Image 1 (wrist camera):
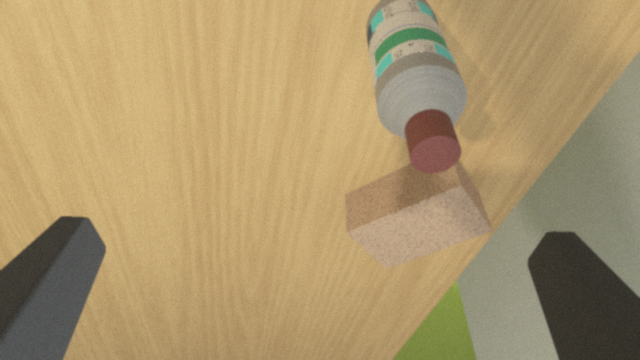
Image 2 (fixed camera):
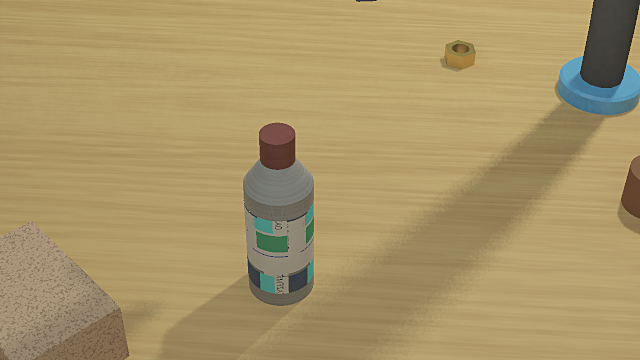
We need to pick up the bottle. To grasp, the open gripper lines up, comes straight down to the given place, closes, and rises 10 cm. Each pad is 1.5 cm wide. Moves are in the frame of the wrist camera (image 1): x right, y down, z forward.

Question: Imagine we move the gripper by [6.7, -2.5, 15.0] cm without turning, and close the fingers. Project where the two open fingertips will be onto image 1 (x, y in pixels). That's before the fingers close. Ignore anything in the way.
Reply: [339, 160] and [515, 166]

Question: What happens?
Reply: A finger catches its edge, and pushes it aside.

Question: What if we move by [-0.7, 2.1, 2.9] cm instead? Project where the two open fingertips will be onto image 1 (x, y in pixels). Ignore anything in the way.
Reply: [125, 287] and [466, 297]
